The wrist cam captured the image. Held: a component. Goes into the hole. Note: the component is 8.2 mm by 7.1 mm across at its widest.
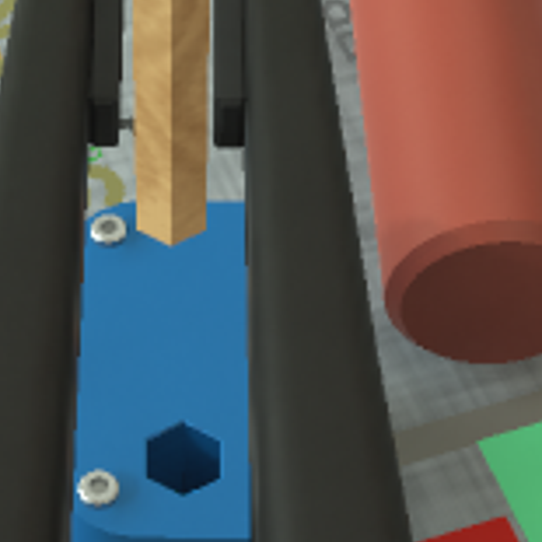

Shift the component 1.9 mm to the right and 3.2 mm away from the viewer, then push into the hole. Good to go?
No. That move goes the wrong way. Tilt the component's rear end 3 degrees away from the viewer, pivoting on its lower end. Shift the component 1.9 mm to the right and 3.2 mm toward the viewer. Then guide it straight in.
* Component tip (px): (171, 213)
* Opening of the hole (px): (183, 457)
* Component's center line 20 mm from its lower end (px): (171, 86)
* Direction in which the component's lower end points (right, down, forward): [0.00, 0.73, 0.68]
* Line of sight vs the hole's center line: 34 degrees
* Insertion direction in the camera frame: [-0.01, 0.76, 0.65]
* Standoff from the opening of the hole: 38.4 mm
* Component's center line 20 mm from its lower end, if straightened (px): (173, 79)
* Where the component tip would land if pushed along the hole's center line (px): (167, 432)
